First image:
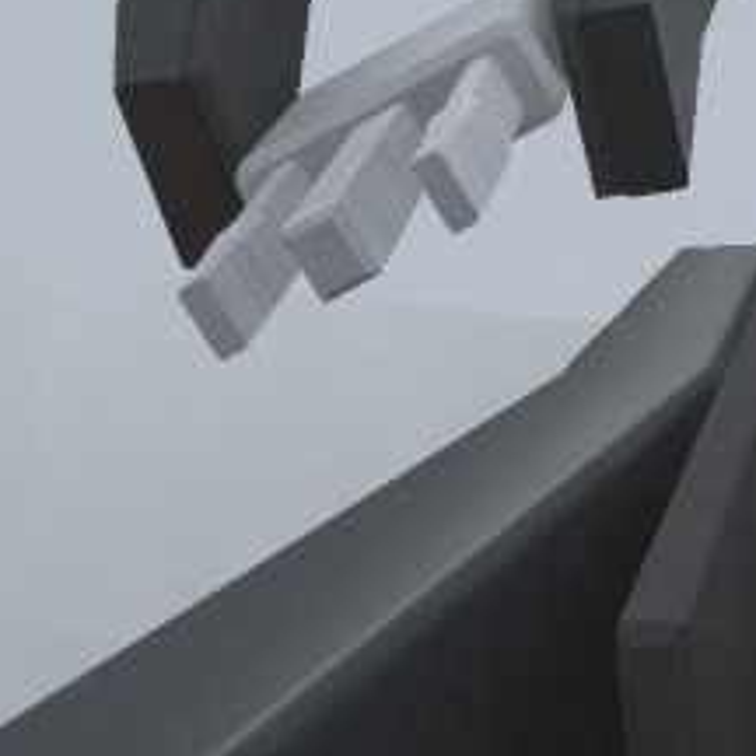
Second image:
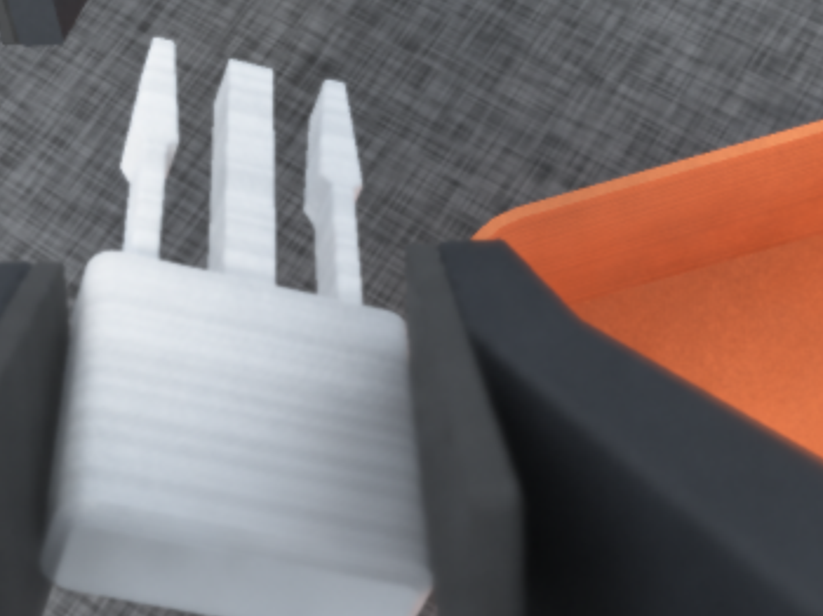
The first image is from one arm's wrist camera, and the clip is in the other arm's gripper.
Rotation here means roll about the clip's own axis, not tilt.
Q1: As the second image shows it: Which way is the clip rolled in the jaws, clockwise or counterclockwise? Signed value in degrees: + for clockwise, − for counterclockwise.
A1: 20
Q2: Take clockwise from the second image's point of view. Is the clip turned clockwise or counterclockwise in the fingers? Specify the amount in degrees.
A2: Clockwise, 20 degrees
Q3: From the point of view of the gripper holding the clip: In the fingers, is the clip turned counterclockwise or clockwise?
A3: Clockwise
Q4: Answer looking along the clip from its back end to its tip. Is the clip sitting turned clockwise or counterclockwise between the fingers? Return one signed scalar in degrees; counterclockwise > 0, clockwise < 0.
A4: -20
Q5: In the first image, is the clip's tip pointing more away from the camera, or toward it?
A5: Toward
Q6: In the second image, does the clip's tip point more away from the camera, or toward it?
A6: Away
